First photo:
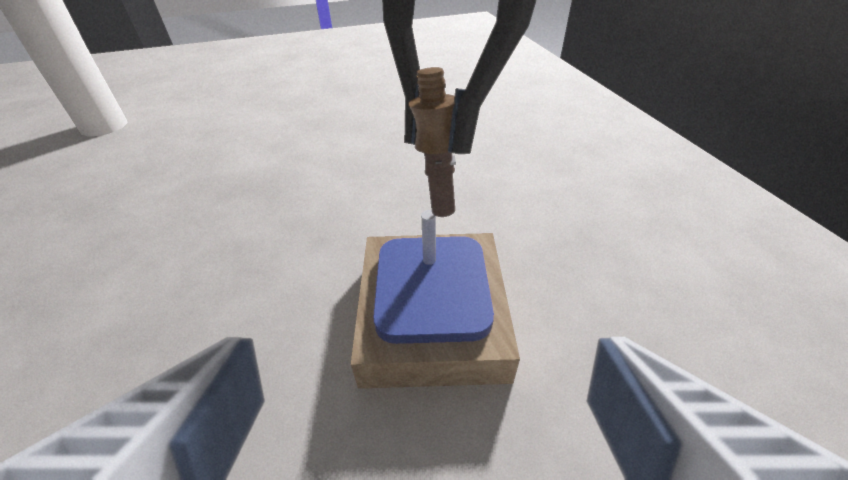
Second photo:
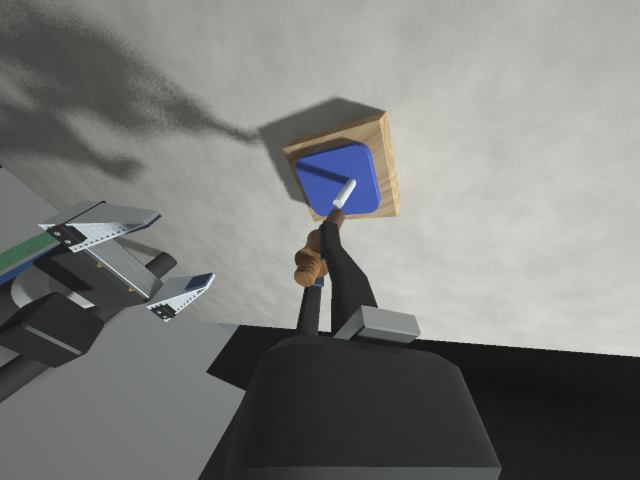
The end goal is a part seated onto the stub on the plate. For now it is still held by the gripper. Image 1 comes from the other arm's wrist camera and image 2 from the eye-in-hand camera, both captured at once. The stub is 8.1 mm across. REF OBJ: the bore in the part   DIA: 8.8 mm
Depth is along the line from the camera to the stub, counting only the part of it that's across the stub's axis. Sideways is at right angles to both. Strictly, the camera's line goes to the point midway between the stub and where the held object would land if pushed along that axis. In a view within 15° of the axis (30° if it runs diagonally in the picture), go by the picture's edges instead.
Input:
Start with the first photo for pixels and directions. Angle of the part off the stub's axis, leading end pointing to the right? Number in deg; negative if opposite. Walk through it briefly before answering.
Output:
Leading end at [443, 210]
50 mm back along its center line: [435, 122]
If it were straight, that would be at [444, 127]
The difference has a component of 9.3 px to the left
At about 2.14 px/mm, that's 9.3 / 2.14 = 4.3 mm
Its back end leans asin(4.3 / 50) = 5° that way, so its leading end points to the right
Answer: 5
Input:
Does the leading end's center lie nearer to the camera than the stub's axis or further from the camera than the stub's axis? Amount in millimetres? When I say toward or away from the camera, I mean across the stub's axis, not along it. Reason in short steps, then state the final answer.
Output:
The first photo: leading end at [443, 210], stub at [428, 214]
The second photo: leading end at [337, 215], stub at [337, 204]
Let g be the gap along the axis, d the offset away from the first photo's camera, and s the offset to the right in the first photo
s ≈ 8.4 mm
In the first photo it looks 1.8 mm out along the axis: 0.76 g + 0.65 d - 0.02 s = 1.8
In the second photo it looks 7.6 mm out along the axis: 0.62 g - 0.54 d + 0.56 s = 7.6
Solving: g = 3.6 mm, d = -1.2 mm
Answer: 1.2 mm nearer
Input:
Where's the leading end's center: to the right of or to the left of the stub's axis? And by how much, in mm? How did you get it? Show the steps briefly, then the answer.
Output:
Leading end at [443, 210], stub at [428, 214]
Gap along the axis ≈ 3.6 mm
Pushed straight on, it lands at [443, 215]
Its miss has a component of 15.1 px to the right
Scale that way ≈ 1.8 px/mm
Offset = 15.1 / 1.8 = 8.4 mm
Answer: 8.4 mm right
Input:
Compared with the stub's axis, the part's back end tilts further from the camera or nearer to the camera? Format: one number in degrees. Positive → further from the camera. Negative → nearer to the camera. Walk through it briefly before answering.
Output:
Leading end at [443, 210]
50 mm back along its center line: [435, 122]
If it were straight, that would be at [444, 127]
The difference has a component of 6.4 px further from the camera
At about 1.03 px/mm, that's 6.4 / 1.03 = 6.2 mm
Its back end leans asin(6.2 / 50) = 7° that way, so its leading end points nearer to the camera
Answer: 7
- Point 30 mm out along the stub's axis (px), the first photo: [427, 169]
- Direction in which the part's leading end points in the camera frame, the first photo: [0.11, 0.81, 0.58]
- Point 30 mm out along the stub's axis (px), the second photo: [322, 226]
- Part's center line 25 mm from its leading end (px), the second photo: [328, 232]
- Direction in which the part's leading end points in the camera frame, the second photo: [0.32, -0.56, 0.76]
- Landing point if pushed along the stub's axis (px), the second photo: [338, 213]
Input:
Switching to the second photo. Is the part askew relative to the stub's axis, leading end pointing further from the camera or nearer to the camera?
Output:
Further
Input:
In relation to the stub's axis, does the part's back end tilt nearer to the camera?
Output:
Yes
